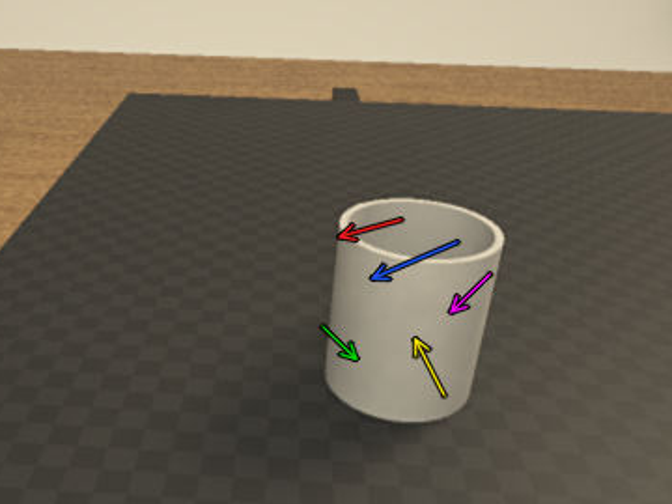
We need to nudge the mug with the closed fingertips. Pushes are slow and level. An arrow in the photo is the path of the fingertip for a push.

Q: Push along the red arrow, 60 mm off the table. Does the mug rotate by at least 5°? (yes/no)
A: yes

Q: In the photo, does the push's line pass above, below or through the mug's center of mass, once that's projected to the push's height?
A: Above it

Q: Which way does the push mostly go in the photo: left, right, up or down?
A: left
